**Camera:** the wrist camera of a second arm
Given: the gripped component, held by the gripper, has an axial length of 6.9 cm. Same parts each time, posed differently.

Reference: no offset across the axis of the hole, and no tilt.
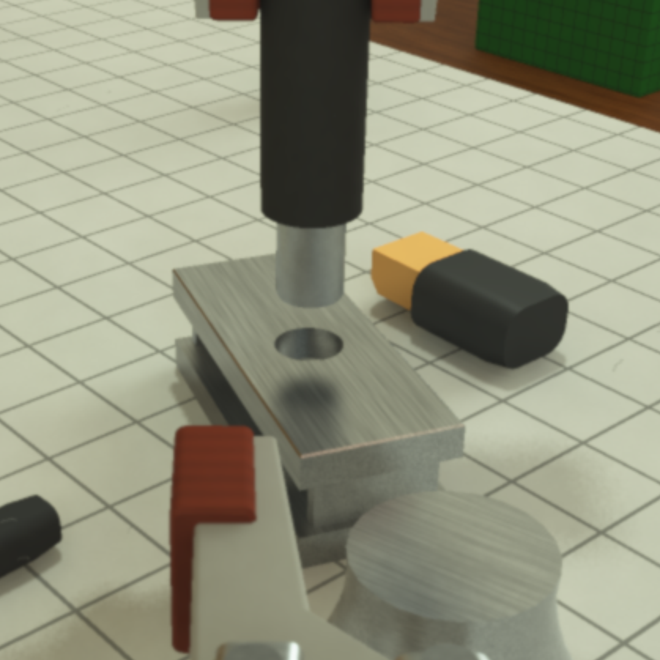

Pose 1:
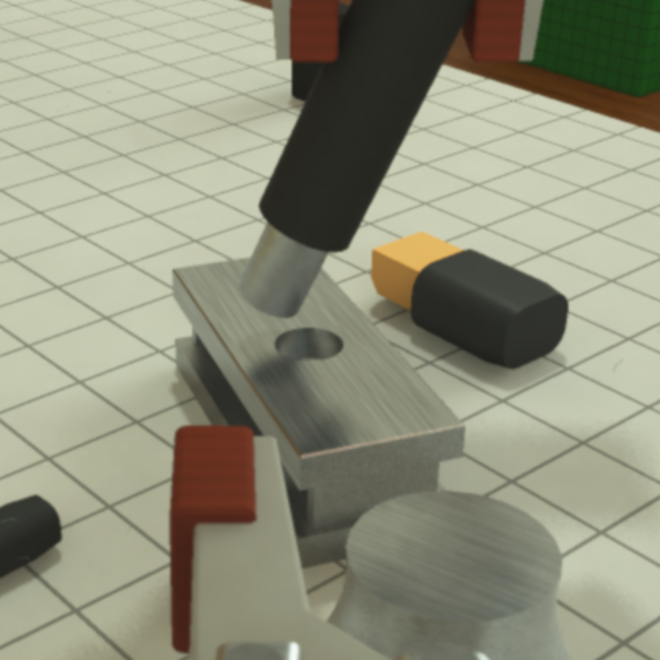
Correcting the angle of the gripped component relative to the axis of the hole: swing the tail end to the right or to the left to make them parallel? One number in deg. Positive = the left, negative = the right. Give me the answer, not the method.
23

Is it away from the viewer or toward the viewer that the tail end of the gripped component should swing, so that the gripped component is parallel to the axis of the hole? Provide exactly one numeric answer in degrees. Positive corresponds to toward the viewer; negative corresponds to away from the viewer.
-2

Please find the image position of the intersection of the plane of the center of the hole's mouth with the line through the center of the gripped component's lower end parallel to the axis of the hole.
(268, 336)

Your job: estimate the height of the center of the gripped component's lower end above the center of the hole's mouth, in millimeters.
8.2 mm

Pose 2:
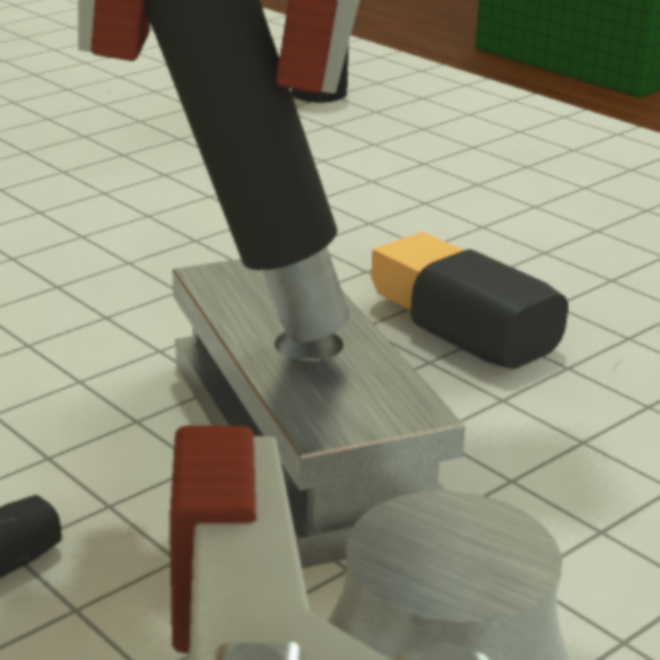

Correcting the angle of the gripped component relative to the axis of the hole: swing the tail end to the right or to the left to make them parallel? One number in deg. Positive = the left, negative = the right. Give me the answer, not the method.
-19

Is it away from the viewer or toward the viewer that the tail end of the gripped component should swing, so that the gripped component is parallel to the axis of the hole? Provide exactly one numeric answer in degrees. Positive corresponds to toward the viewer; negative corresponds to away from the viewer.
1

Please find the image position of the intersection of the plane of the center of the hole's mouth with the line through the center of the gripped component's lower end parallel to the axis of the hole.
(317, 347)

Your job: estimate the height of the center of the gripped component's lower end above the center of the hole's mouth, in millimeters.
4.9 mm

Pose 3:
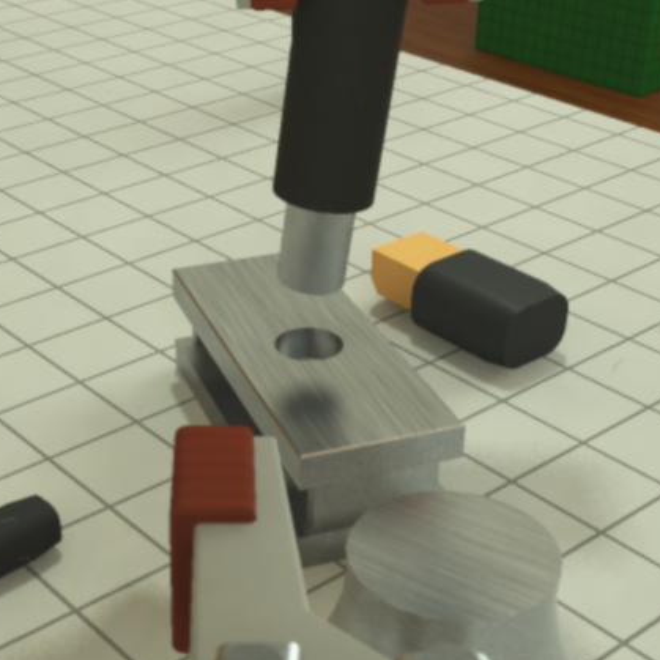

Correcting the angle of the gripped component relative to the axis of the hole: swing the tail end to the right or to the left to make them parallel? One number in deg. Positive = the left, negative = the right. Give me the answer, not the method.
7

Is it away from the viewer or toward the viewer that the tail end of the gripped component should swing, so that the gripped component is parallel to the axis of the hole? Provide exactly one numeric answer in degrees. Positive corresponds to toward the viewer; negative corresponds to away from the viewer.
2

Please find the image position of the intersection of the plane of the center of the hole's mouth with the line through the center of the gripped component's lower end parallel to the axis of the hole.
(309, 343)

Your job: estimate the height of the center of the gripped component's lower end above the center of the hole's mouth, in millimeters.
13.5 mm

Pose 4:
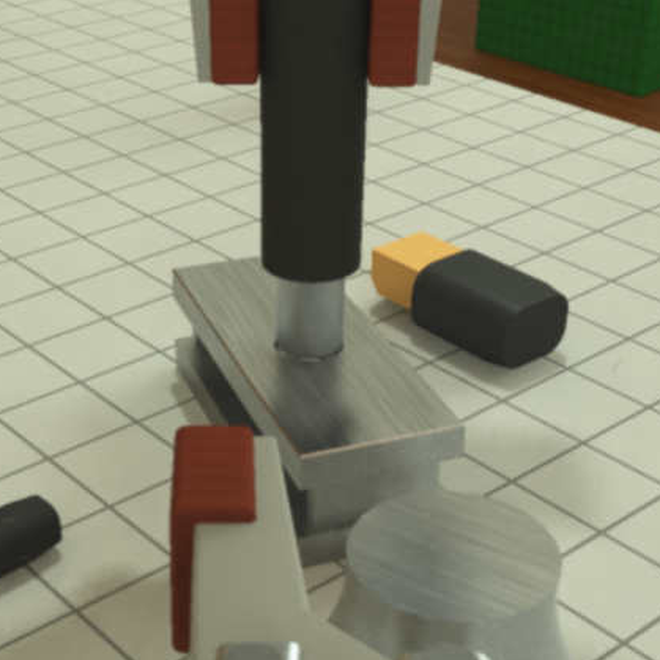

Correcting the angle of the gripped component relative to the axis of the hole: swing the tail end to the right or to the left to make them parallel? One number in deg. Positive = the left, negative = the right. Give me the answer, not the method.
0

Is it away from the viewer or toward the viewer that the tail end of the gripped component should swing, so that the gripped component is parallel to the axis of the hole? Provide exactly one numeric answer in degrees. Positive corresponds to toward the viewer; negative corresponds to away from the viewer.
0

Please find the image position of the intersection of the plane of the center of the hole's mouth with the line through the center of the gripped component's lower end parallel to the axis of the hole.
(309, 343)

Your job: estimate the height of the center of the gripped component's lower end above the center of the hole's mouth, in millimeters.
0.2 mm
